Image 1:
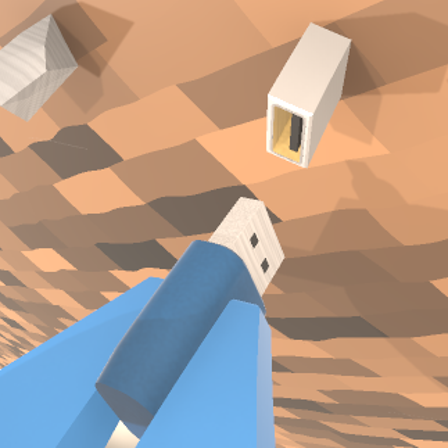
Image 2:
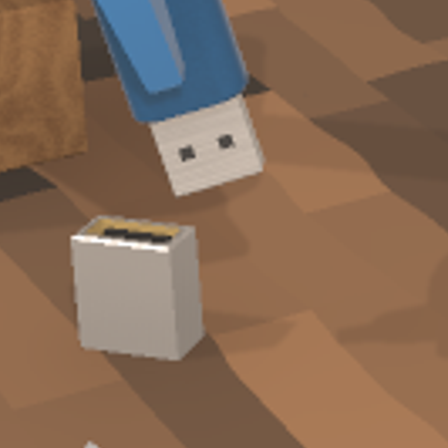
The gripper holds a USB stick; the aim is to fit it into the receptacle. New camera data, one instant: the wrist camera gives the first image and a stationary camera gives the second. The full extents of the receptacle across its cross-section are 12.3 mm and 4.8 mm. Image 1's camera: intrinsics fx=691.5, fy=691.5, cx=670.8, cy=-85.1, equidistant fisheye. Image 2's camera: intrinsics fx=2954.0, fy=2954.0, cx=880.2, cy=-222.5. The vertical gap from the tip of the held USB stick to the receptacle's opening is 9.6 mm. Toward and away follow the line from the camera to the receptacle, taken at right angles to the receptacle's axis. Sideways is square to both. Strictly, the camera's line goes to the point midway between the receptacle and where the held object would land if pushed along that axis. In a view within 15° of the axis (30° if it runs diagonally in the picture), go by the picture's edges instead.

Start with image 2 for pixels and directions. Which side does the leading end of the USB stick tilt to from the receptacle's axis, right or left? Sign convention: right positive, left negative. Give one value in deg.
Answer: +14
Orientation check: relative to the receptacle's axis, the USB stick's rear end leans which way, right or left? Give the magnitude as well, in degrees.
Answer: 14 degrees left
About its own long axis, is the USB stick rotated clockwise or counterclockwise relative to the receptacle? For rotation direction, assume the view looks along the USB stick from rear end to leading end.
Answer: counterclockwise
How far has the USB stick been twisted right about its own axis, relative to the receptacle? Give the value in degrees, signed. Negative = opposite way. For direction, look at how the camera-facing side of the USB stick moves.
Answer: +25
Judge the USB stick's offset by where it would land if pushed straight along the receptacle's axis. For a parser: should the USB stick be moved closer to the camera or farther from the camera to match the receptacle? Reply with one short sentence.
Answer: It should be moved farther from the camera.
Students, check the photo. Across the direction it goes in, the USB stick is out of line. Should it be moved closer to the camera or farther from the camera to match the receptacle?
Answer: Farther
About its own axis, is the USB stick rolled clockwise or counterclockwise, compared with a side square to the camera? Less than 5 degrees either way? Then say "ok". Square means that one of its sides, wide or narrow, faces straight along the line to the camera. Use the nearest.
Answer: clockwise
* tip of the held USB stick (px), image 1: (263, 227)
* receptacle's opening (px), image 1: (287, 135)
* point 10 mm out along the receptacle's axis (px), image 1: (261, 186)
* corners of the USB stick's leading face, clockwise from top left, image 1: (240, 195), (263, 200), (285, 256), (263, 252)
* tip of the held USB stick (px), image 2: (220, 178)
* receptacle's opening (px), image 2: (133, 231)
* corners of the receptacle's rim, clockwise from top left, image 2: (83, 233), (101, 218), (182, 228), (165, 243)
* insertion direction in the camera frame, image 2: [0.00, 0.95, 0.30]
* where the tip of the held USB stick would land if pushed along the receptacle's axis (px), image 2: (225, 243)
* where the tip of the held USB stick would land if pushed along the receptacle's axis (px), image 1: (284, 181)
